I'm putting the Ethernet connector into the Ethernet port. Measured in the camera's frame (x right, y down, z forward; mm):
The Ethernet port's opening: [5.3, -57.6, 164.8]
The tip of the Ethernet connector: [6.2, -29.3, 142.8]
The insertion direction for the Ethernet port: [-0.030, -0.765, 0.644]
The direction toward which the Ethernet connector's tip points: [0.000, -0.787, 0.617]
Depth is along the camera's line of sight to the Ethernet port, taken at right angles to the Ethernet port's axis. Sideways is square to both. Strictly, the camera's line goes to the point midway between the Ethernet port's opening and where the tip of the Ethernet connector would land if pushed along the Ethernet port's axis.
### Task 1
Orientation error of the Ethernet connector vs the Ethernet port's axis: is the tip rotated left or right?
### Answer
Right
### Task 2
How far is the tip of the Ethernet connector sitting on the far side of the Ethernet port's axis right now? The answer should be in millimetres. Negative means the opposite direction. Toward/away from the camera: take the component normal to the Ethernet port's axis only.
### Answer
1.4
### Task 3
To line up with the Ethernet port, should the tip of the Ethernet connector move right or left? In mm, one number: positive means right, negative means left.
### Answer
0.4
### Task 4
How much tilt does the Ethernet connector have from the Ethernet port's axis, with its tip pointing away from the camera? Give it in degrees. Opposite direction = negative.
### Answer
-2
